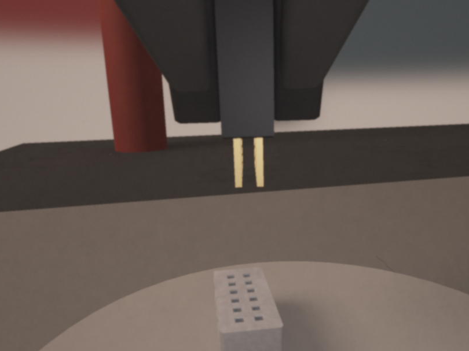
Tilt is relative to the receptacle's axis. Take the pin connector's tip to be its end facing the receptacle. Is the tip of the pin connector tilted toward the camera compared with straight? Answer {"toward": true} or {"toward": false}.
{"toward": false}

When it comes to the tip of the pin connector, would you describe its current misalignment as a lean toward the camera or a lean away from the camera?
Away

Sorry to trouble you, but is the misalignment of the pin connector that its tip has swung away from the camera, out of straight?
Yes

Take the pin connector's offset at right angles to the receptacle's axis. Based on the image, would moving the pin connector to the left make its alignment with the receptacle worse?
No

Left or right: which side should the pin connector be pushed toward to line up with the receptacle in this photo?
left

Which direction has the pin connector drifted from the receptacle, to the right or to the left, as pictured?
It has drifted to the right.

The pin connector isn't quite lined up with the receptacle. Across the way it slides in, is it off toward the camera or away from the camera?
away

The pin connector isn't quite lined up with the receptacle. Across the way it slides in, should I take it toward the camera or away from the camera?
toward

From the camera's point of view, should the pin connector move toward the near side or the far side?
Toward the near side.
